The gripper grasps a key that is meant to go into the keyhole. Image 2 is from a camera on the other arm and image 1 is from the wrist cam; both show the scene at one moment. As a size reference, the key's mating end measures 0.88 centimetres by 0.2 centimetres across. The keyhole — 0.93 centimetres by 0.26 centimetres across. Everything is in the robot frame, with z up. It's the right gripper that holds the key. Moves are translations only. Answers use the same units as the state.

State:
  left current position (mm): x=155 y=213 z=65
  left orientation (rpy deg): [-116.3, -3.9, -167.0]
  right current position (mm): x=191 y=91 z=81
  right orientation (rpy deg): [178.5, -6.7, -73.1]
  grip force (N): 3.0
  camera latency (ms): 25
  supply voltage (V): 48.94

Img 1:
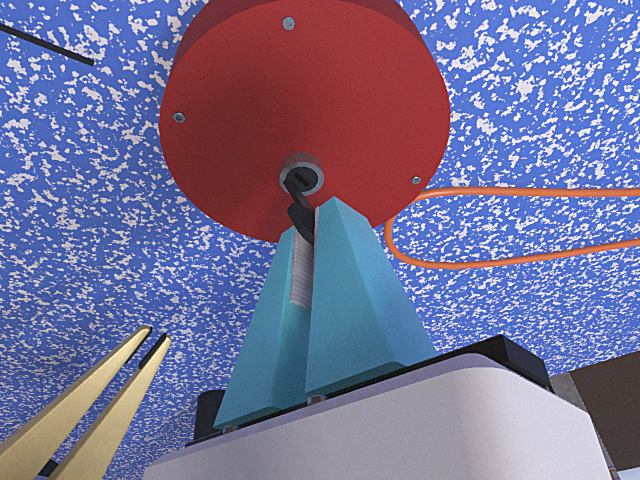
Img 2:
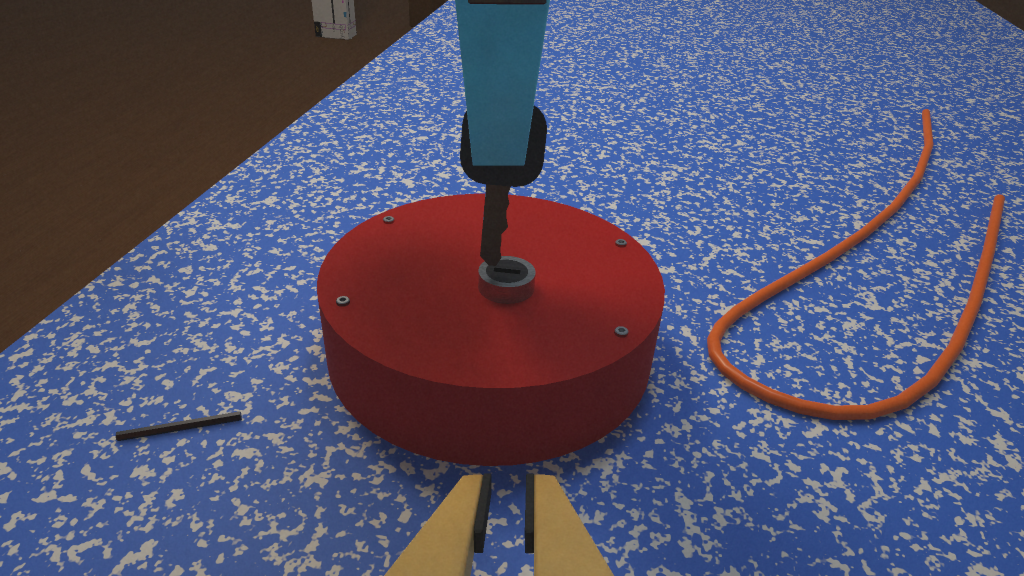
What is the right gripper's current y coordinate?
91
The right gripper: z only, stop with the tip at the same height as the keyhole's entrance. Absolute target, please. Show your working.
Now at x=191 y=91 z=81
Move by x=0 y=0 z=-4
x: 191 + 0 = 191
y: 91 + 0 = 91
z: 81 - 4 = 77
=> x=191 y=91 z=77
